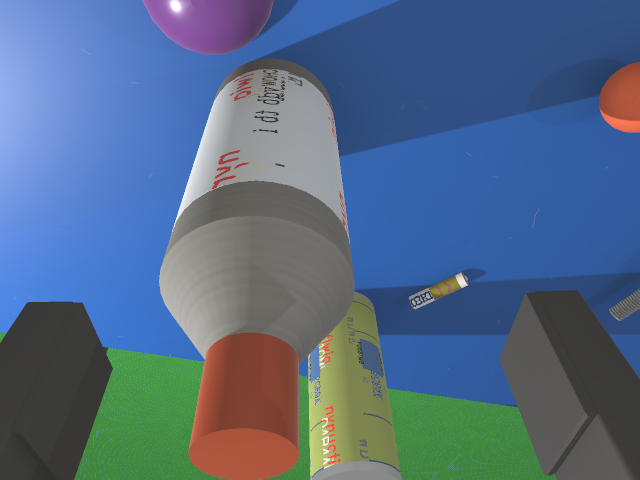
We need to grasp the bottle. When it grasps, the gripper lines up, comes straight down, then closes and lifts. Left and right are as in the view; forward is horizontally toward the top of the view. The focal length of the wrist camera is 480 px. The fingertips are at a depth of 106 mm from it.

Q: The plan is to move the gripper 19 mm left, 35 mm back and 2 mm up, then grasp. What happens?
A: It's held firmly, and lifts cleanly.
